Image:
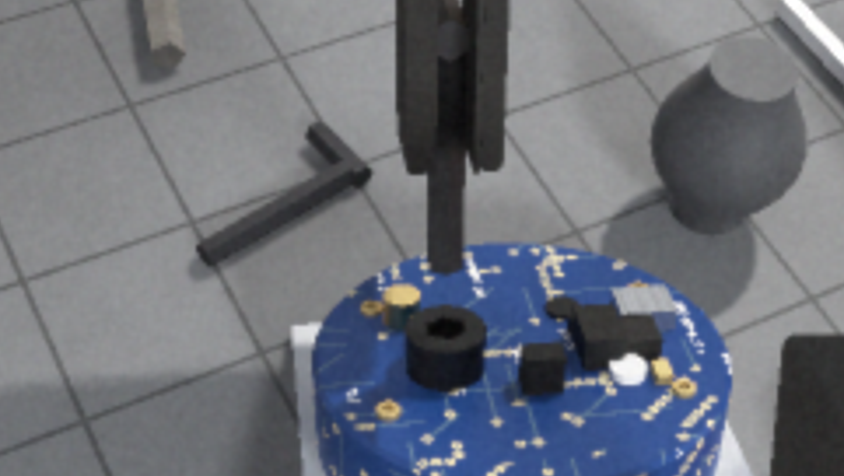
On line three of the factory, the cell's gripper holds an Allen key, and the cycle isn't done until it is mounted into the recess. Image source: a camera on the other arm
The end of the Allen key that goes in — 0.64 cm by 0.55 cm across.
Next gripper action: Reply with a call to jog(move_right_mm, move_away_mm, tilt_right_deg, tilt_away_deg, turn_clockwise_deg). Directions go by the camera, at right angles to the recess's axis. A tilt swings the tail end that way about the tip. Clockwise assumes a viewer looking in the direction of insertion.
jog(0.2, 0.0, 0, 0, 0)

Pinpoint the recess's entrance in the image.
[445, 326]

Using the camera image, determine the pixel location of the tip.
[445, 266]

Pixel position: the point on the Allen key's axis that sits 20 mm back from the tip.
[446, 157]

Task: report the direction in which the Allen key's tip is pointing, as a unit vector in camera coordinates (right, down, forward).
[-0.02, 0.78, 0.62]

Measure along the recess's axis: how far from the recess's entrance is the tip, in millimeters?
11.9 mm

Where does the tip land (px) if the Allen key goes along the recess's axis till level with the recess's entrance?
[444, 326]

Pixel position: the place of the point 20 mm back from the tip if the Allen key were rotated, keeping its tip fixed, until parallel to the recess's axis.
[446, 157]
